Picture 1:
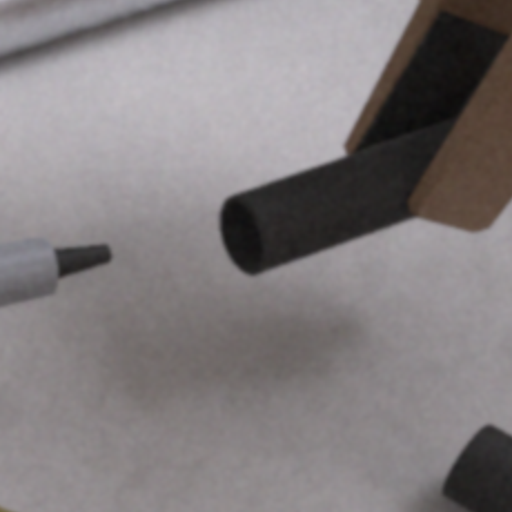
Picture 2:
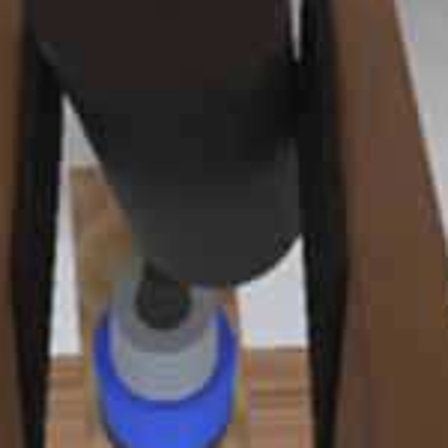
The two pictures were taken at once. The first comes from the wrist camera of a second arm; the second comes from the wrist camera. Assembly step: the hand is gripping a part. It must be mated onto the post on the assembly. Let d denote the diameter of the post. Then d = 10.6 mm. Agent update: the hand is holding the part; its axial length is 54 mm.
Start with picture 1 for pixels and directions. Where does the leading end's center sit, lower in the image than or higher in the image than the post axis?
Lower
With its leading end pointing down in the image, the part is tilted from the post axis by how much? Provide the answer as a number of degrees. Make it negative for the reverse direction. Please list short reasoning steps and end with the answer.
Leading end at (241, 236)
30 mm back along its center line: (394, 182)
If it were straight, that would be at (399, 203)
The difference has a component of 21.9 px up in the image
At about 5.99 px/mm, that's 21.9 / 5.99 = 3.7 mm
Its rear end leans asin(3.7 / 30) = 7° that way, so its leading end points down in the image
Answer: 7
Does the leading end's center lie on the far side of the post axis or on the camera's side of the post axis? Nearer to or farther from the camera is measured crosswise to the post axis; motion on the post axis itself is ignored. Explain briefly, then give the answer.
Picture 1: leading end at (241, 236), post at (107, 253)
Picture 2: leading end at (216, 200), post at (162, 268)
Let g be the gap along the axis, d the offset away from picture 1's camera, and s the offset downward in picture 1
s ≈ 1.6 mm
In picture 1 it looks 21.7 mm out along the axis: 0.91 g - 0.41 d = 21.7
In picture 2 it looks 4.3 mm across the axis (right is positive): -0.79 d + 0.61 s = 4.3
Solving: g = 22.0 mm, d = -4.2 mm
Answer: Camera's side
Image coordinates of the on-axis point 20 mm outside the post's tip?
(217, 231)
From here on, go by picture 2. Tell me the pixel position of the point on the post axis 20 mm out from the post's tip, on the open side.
(160, 194)
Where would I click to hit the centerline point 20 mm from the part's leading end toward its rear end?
(198, 132)
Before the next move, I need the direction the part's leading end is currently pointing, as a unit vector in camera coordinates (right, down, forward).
[0.08, 0.31, 0.95]
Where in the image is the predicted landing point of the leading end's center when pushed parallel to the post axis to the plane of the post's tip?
(212, 281)
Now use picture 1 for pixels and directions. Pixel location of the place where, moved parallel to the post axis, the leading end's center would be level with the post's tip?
(119, 261)
